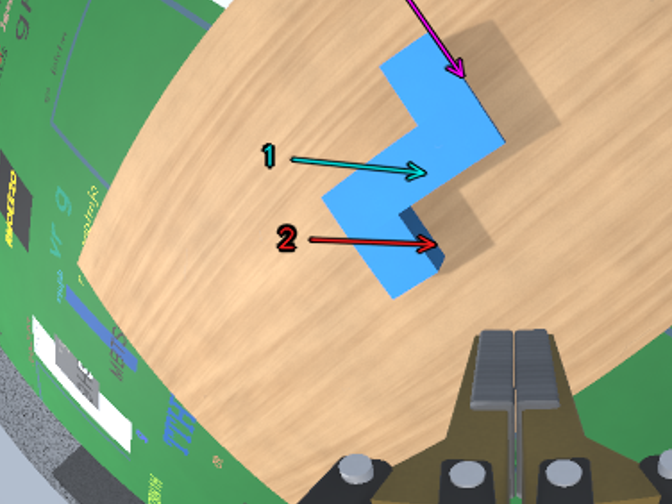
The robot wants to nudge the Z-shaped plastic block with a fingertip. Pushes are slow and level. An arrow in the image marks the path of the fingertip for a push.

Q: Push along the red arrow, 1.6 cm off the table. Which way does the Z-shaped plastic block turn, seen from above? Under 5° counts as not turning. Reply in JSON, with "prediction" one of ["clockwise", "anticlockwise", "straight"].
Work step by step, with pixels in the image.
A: The push goes from [311, 239] to [433, 244].
In the image, it goes mostly right.
The center of mass is at [413, 167].
The push's line passes below the center of mass.
Pushing right, below the center of mass, turns it counterclockwise.
Answer: {"prediction": "anticlockwise"}
